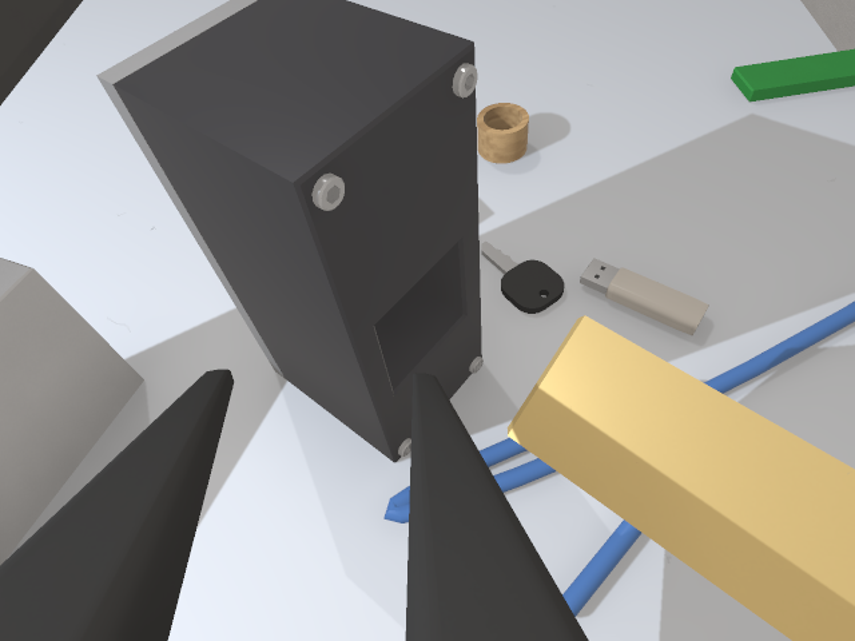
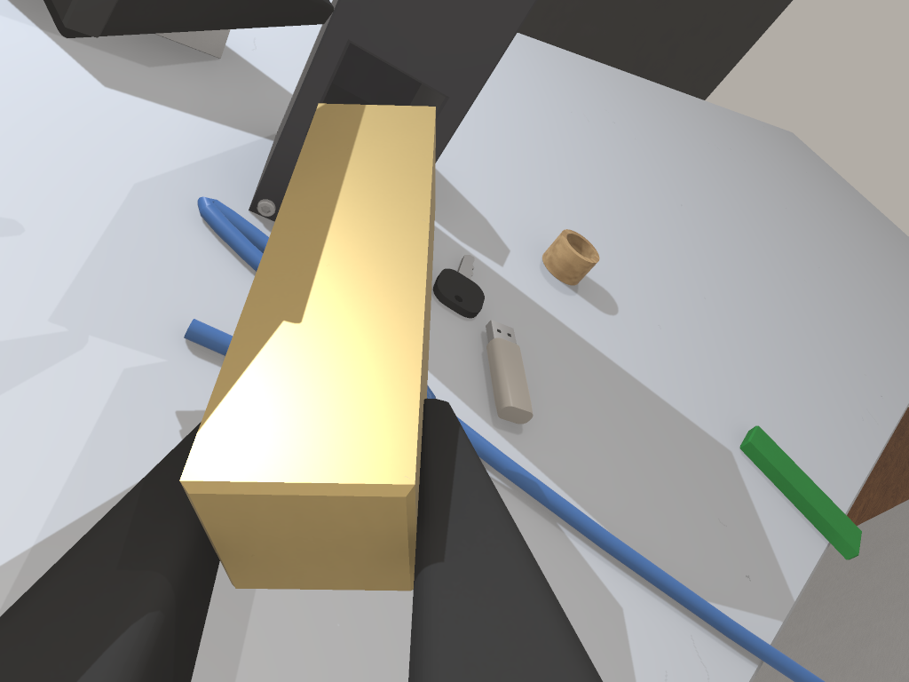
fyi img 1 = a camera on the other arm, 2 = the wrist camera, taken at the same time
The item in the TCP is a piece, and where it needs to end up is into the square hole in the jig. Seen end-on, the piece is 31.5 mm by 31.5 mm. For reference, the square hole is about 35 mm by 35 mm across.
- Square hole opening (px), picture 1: (426, 320)
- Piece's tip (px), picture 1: (554, 379)
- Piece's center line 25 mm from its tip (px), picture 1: (647, 438)
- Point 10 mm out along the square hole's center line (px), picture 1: (454, 336)
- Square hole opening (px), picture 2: (375, 116)
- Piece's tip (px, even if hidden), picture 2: (380, 156)
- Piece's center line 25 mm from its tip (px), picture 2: (372, 203)
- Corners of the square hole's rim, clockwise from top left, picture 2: (349, 43), (445, 98), (397, 179), (308, 134)
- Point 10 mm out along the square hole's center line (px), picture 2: (374, 130)
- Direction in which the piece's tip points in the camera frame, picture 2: [0.00, -0.70, 0.71]
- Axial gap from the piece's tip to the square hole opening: 41.4 mm
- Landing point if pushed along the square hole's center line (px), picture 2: (387, 96)
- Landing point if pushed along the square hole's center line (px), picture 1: (424, 302)
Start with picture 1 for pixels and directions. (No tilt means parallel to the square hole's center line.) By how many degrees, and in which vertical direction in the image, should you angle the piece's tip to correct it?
2° down
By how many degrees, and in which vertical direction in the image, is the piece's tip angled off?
2° up
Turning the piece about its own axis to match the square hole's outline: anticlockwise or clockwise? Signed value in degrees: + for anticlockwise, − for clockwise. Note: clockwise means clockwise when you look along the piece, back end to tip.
-29
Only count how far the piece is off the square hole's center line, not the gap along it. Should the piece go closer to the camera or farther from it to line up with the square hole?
Farther
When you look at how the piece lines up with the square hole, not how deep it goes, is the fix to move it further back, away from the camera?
Yes
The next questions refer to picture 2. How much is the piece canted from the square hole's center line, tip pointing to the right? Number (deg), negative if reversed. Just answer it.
+2
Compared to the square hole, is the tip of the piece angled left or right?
Right.
